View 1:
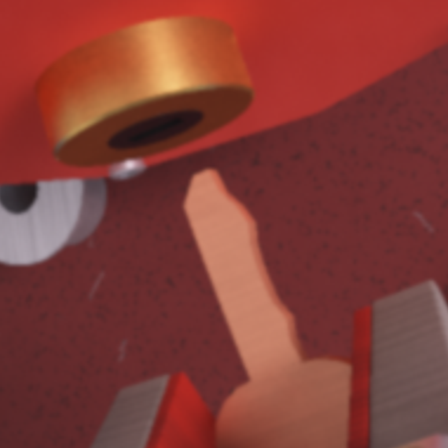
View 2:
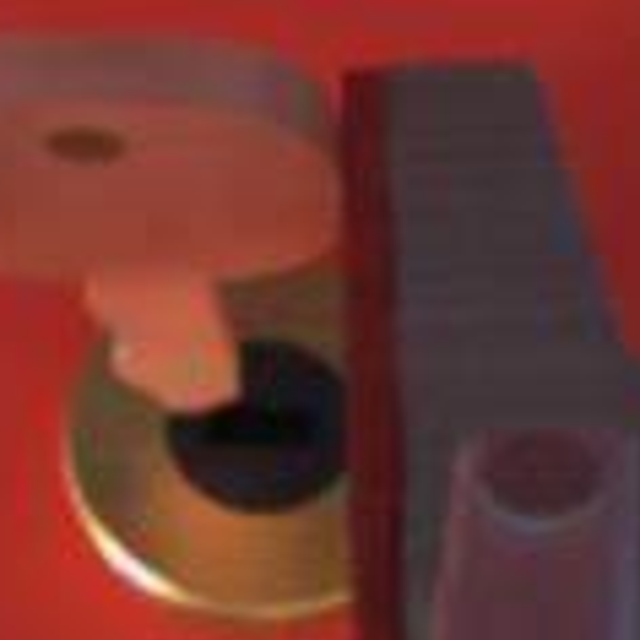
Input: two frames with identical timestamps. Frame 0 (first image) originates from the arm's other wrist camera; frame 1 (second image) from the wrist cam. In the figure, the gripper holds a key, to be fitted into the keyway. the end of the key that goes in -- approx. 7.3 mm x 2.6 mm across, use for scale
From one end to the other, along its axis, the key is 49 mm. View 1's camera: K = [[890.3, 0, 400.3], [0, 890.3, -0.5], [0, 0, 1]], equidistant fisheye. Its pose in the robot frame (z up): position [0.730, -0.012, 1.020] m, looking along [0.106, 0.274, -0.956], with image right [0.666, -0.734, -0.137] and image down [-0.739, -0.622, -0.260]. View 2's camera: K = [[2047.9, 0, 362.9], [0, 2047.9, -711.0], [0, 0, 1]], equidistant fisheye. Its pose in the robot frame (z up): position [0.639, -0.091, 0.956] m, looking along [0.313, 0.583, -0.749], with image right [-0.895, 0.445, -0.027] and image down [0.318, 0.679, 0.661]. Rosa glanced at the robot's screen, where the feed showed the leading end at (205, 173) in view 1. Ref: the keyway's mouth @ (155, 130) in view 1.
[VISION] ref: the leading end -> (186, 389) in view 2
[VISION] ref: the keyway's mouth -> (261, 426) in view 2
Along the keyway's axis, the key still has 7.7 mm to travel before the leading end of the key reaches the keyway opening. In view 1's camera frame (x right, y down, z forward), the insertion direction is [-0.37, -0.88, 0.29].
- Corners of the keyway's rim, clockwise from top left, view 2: (206, 403), (318, 407), (316, 448), (203, 443)
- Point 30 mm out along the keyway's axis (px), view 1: (234, 353)
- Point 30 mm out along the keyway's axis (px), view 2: (232, 275)
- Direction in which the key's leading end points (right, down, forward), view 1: [-0.38, -0.87, 0.30]

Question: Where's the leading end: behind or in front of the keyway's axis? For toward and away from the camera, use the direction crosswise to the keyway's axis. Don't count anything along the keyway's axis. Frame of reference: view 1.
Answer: In front
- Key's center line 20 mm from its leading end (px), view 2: (150, 288)
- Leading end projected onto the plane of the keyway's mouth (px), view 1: (186, 117)

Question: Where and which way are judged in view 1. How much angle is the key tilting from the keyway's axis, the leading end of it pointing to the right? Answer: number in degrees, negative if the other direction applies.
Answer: -1

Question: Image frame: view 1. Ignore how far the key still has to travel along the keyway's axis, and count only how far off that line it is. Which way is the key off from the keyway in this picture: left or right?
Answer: right

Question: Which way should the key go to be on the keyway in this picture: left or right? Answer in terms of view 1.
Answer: left
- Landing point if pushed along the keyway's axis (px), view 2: (195, 422)
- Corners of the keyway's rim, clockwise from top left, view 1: (125, 139), (177, 117), (185, 120), (135, 142)
